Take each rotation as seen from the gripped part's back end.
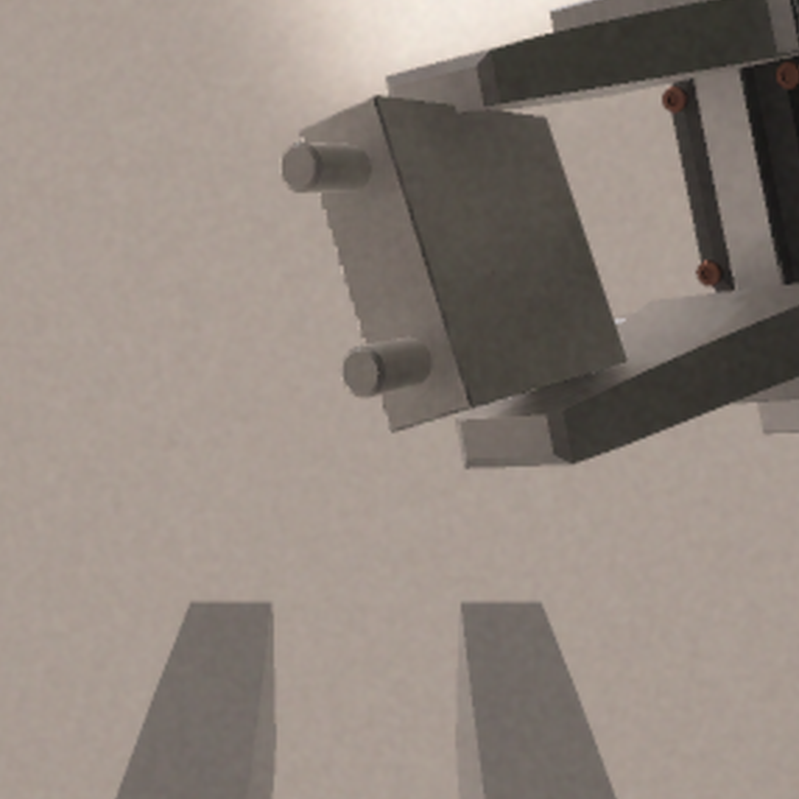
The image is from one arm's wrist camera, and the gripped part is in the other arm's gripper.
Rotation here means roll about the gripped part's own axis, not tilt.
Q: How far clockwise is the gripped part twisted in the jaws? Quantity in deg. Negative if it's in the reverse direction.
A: 10
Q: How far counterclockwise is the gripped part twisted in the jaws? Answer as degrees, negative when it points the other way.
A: -10
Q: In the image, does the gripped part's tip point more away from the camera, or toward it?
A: Toward
